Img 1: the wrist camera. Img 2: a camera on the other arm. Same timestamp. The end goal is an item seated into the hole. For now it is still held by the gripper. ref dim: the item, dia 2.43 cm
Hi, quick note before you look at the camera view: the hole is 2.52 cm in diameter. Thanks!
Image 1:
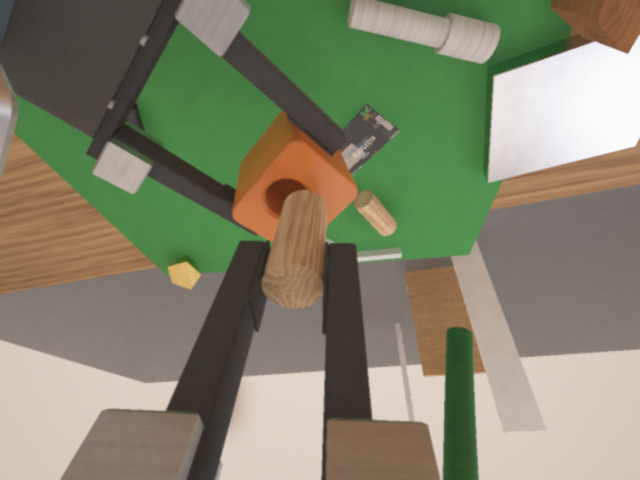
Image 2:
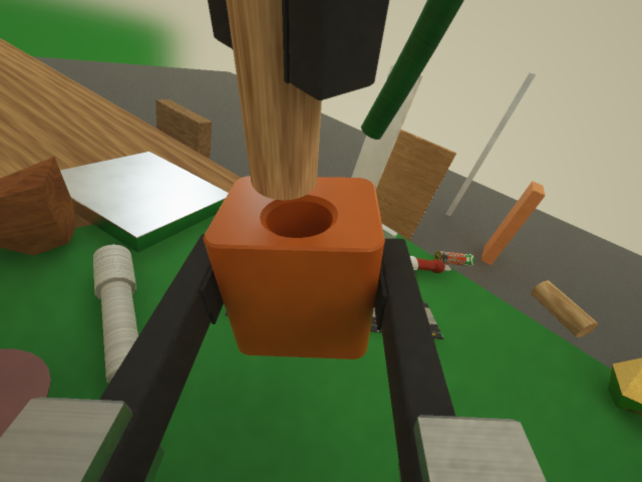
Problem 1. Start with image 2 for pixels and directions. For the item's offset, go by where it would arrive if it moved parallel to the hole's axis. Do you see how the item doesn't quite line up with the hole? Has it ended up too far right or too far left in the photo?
It's ended up too far left.

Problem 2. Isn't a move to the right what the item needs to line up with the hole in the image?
Yes

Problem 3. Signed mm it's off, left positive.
4.5 mm

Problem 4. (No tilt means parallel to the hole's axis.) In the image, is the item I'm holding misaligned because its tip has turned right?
No

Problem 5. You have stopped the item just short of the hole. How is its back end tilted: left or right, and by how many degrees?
Right, 3°

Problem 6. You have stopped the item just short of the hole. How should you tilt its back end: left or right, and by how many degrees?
Left, 3°

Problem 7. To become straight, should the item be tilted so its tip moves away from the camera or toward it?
It should be tilted so its tip moves toward the camera.

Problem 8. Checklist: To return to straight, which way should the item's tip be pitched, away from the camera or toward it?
The tip should be pitched 10° toward the camera.

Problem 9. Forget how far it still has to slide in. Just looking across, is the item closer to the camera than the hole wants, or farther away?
farther away
